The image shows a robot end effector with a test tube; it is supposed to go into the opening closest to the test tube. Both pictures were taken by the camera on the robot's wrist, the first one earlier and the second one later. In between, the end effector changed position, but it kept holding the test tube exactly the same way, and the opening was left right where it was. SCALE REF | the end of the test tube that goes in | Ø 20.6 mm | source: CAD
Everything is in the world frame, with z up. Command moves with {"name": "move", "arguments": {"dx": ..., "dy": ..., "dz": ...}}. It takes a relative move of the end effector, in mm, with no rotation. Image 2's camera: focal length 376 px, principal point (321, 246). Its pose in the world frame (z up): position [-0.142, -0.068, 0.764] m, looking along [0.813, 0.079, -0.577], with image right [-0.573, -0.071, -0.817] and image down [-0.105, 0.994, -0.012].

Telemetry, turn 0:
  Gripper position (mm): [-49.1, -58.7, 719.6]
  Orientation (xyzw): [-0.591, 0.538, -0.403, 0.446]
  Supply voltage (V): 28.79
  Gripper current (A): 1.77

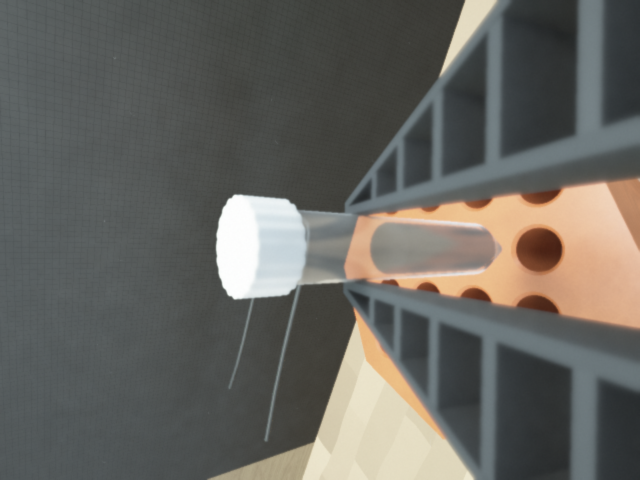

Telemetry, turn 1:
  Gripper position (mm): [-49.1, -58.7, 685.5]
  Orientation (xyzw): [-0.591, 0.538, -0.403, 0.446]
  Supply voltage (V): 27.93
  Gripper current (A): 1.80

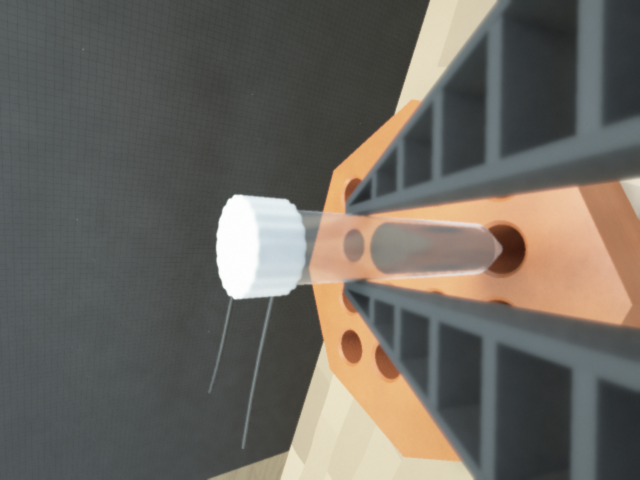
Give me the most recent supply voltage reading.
27.93 V
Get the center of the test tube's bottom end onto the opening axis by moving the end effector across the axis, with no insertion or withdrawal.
{"name": "move", "arguments": {"dx": 0.0, "dy": 0.0, "dz": 0.0}}
